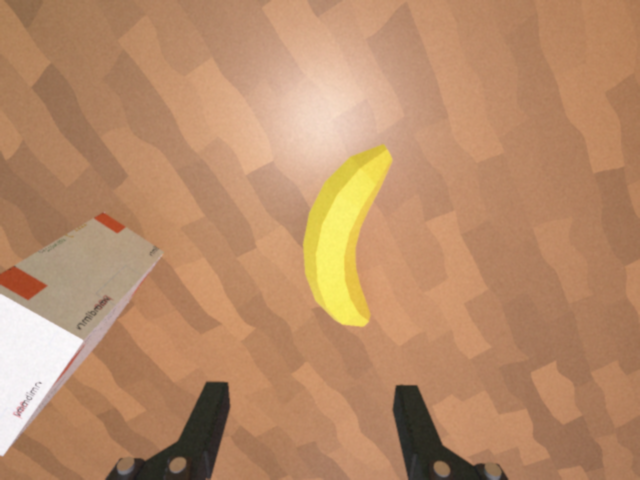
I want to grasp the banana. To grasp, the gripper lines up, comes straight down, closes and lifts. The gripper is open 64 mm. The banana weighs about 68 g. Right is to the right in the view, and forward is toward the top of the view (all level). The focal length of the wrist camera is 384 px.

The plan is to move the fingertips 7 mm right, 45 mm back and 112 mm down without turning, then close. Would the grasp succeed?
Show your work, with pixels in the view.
Open fingertips: (279, 324) and (370, 326)
Their height above the table: 10 mm
Way in: clear.
The fingers overlap it by 7 mm from their tips.
They meet a corner or a slope.
That's too steep for friction to hold.
Answer: No.

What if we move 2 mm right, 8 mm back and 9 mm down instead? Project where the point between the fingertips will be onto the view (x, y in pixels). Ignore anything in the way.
(318, 394)

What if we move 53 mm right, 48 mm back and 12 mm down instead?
(426, 455)
